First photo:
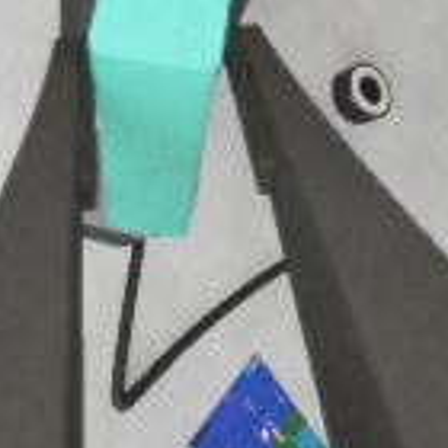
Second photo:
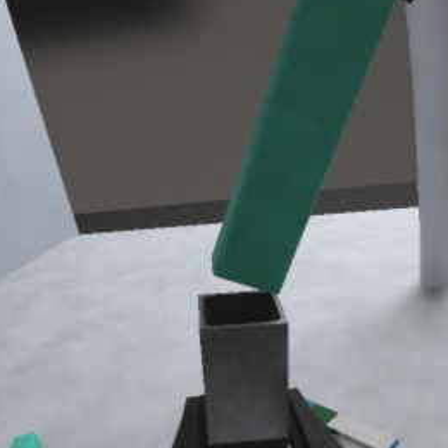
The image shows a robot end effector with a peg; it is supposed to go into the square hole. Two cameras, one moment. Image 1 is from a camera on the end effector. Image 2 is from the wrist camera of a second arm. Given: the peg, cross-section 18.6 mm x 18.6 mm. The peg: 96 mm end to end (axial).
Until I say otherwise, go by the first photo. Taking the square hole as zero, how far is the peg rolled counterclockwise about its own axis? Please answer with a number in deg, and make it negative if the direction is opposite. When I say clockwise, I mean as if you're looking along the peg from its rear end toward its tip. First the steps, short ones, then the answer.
Across its tip, its midline runs from (114, 184) to (193, 198)
Matched to the square hole, that would run from (114, 185) to (193, 198)
So it's rolled about 1° clockwise
Answer: -1

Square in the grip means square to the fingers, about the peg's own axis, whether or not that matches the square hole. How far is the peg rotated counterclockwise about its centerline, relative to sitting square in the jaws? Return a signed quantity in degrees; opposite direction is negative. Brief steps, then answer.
Across its tip, its midline runs from (114, 184) to (193, 198)
Square in the fingers, that would run from (113, 195) to (193, 188)
So it's rolled about 15° clockwise
Answer: -15

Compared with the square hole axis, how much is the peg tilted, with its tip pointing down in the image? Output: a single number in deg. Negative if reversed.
+2

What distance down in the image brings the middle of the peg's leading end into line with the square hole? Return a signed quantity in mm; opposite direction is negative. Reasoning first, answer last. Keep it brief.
Tip at (153, 191), square hole at (161, 154)
Gap along the axis ≈ 4.9 mm
Pushed straight in, it lands at (146, 196)
Its miss has a component of 43.6 px down in the image
Scale that way ≈ 4.25 px/mm
Offset = 43.6 / 4.25 = 10.3 mm
Answer: -10.3

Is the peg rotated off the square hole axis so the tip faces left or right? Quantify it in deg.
Right, 22 deg

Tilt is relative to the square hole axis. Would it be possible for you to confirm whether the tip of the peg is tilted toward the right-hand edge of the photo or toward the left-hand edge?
It is tilted toward the right-hand edge.
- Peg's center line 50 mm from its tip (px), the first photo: (157, 115)
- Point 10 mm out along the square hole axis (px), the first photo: (177, 143)
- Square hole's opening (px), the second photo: (240, 307)
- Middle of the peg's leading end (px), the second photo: (244, 274)
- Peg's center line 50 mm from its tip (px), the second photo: (312, 83)
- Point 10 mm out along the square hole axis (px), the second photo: (238, 271)
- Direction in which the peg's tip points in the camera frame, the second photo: [-0.32, 0.88, 0.35]
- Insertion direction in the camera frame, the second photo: [0.04, 0.90, 0.43]
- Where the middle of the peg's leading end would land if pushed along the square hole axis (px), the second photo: (244, 291)
